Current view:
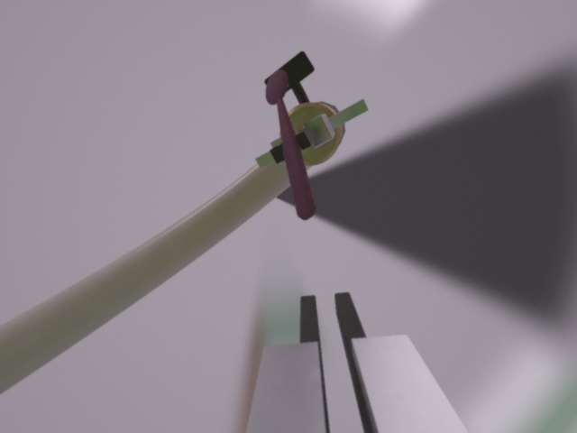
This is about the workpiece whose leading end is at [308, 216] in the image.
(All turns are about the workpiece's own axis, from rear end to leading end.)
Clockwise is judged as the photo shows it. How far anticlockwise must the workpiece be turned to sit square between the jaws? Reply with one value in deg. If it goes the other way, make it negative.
-16

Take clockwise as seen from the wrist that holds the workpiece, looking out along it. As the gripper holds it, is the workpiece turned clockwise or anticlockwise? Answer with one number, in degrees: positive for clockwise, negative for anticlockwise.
16

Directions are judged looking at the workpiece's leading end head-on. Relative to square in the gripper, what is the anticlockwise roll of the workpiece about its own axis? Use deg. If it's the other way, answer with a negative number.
16

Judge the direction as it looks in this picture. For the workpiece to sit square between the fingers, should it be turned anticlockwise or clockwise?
Clockwise
